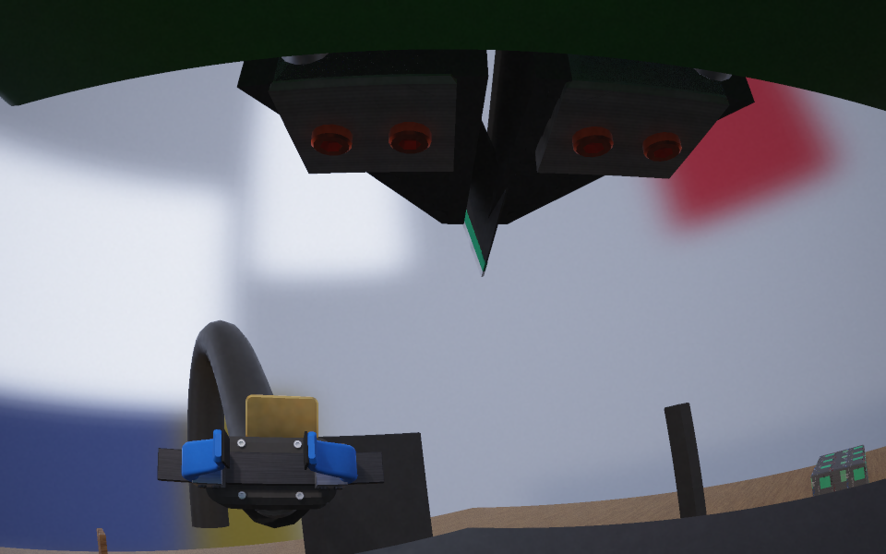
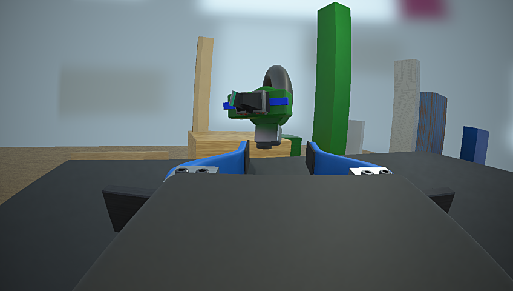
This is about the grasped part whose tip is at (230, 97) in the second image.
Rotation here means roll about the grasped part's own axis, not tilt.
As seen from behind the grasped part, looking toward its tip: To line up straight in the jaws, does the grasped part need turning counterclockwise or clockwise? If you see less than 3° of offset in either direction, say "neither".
Clockwise
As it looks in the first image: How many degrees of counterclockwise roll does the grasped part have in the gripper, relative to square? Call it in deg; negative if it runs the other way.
+18
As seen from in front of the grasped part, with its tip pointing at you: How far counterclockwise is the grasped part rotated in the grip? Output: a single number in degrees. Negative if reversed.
-18
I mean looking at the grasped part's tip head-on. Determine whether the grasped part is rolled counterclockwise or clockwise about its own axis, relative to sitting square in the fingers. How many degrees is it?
Clockwise, 18°
